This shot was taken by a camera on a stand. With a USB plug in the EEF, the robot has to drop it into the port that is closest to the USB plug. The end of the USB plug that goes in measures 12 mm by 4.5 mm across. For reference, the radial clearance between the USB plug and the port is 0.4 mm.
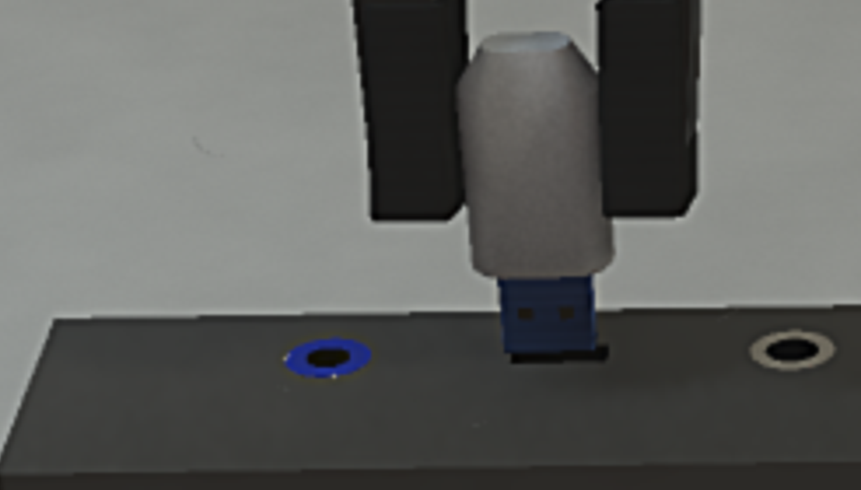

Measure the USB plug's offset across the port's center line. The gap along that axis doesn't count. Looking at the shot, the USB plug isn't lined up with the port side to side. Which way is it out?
Left
